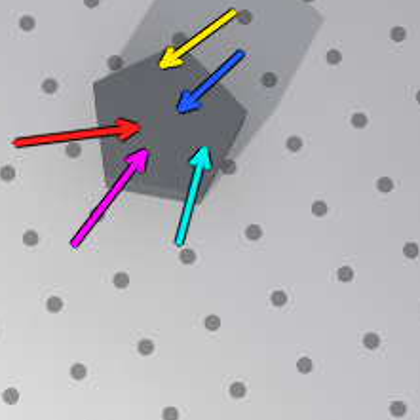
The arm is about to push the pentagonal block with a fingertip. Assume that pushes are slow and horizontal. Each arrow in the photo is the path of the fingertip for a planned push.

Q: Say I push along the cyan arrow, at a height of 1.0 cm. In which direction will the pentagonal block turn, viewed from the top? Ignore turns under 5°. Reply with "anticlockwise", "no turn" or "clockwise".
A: anticlockwise
